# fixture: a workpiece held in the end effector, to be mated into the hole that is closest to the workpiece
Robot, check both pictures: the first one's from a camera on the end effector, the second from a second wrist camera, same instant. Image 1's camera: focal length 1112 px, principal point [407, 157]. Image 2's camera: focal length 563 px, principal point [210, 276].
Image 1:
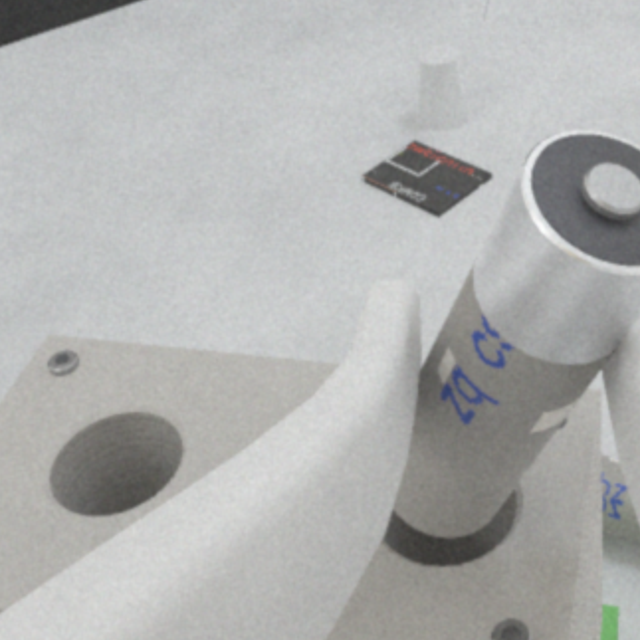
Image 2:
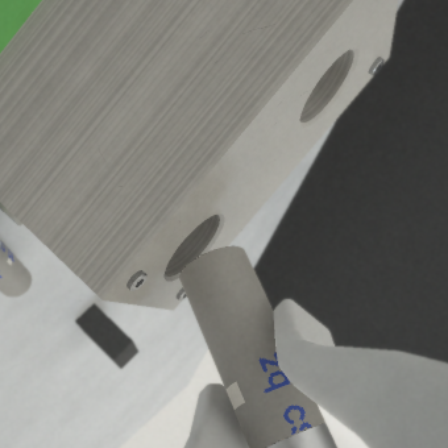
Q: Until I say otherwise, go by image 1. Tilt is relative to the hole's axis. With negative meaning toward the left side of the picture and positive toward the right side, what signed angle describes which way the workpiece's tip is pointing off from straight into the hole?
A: -18°
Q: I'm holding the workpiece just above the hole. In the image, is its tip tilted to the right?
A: No
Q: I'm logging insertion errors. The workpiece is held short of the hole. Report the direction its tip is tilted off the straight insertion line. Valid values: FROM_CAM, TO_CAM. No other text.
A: FROM_CAM
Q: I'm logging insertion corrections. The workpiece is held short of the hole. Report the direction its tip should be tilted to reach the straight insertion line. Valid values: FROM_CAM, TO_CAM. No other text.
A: TO_CAM
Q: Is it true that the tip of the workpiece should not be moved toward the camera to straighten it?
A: No
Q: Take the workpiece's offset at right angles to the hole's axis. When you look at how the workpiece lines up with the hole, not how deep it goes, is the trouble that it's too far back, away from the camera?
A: No
